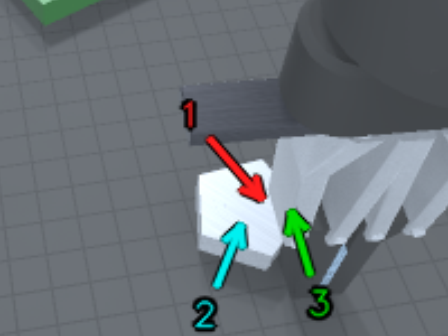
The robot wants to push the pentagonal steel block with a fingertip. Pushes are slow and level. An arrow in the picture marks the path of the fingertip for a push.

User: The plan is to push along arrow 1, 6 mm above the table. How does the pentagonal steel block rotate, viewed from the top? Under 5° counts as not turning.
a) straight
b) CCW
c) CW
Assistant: c
